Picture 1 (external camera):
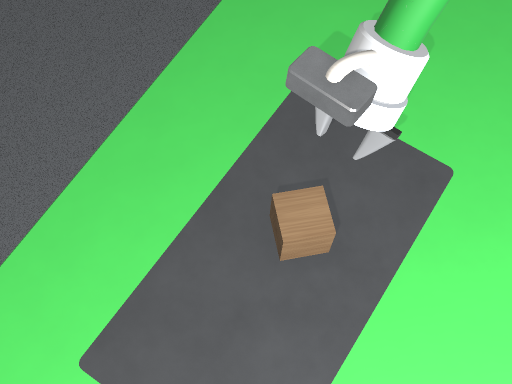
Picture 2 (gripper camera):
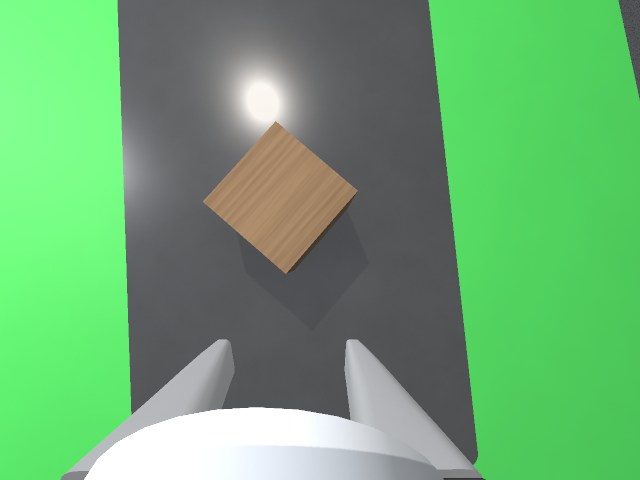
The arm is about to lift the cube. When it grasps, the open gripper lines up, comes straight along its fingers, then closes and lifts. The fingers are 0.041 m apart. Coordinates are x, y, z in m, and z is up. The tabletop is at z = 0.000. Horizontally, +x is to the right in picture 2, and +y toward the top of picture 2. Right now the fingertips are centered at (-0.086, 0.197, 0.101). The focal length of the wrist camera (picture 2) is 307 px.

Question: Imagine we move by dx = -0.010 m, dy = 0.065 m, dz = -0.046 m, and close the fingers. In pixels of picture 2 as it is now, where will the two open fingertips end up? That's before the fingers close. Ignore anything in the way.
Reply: (240, 202) and (318, 202)

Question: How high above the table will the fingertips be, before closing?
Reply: 0.056 m

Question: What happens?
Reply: A finger hits the cube on the way in.

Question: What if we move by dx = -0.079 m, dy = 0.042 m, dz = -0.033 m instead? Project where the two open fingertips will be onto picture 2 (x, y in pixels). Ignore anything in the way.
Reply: (88, 245) and (174, 246)

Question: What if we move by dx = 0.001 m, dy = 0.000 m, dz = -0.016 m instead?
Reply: (245, 343) and (343, 343)
